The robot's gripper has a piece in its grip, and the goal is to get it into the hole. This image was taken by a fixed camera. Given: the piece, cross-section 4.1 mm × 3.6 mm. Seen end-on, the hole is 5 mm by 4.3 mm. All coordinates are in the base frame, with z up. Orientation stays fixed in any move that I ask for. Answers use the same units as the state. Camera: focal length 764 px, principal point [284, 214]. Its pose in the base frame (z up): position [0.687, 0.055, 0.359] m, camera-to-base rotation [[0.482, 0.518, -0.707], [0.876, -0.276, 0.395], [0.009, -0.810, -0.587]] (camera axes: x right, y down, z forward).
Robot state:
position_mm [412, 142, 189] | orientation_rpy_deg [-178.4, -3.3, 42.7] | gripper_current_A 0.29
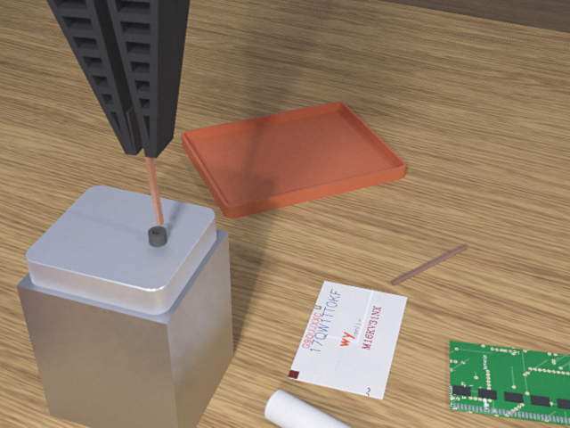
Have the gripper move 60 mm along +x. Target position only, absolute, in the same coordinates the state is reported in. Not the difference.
[472, 142, 189]
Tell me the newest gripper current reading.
0.29 A
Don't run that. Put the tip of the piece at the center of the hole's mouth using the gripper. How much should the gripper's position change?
[0, -2, -4]
